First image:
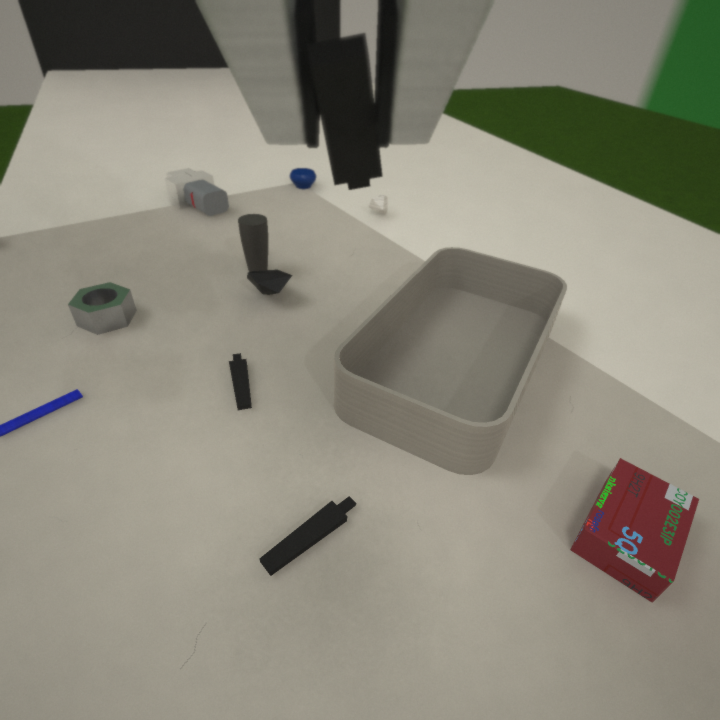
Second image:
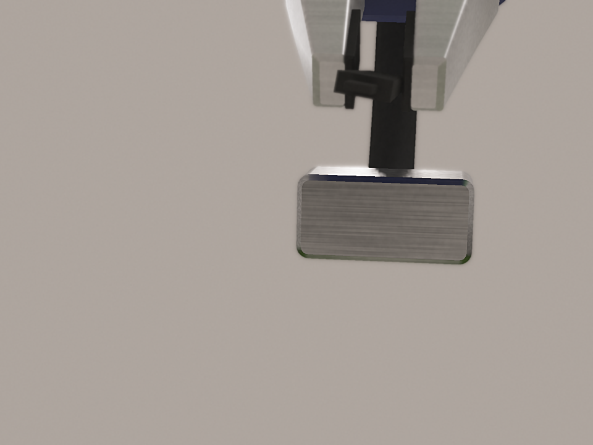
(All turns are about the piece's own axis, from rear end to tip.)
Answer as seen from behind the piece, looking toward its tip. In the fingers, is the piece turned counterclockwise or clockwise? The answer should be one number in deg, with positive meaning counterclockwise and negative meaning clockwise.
+8
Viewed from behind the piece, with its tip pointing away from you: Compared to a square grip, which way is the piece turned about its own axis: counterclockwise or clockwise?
Counterclockwise
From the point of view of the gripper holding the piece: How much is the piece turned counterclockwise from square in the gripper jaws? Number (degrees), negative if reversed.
+8
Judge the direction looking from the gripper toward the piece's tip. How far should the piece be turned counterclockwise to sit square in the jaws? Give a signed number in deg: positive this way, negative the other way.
-8
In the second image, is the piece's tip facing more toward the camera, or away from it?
Toward
